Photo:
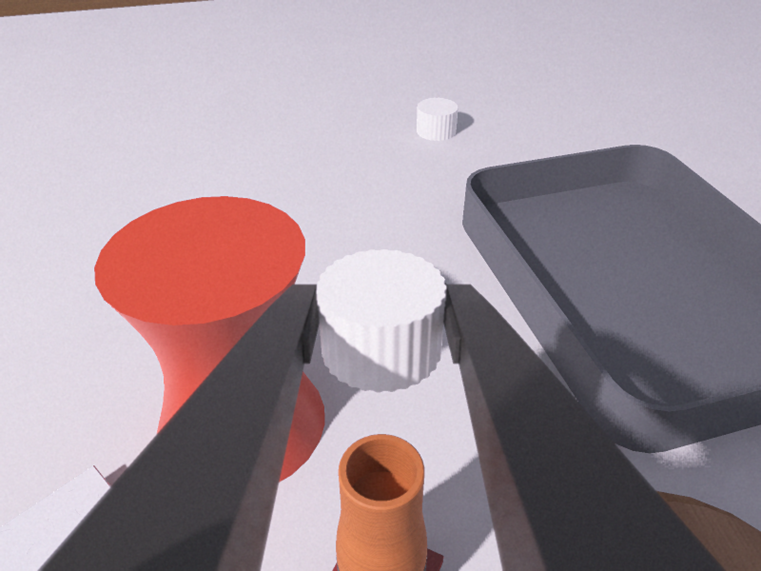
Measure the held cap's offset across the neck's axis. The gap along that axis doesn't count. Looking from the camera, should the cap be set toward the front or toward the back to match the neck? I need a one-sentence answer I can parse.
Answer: It should be set toward the front.

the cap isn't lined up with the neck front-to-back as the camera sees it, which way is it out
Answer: back, away from the camera

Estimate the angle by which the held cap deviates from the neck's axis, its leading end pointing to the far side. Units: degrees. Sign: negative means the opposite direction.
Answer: -4

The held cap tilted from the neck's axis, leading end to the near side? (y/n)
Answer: Yes

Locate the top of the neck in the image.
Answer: [381, 468]

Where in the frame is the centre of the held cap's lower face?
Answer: [381, 348]

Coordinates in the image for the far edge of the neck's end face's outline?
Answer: [381, 434]

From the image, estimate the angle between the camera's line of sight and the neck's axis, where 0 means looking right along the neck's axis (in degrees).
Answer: 33 deg

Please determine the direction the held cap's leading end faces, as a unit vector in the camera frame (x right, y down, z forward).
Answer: [0.00, 0.80, 0.60]

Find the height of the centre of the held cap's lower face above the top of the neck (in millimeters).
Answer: 40.3 mm

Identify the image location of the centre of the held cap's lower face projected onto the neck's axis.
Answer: [381, 374]

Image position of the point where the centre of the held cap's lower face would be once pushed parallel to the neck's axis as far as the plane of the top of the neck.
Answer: [381, 443]

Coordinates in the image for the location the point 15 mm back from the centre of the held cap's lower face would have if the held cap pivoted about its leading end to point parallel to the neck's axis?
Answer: [381, 304]
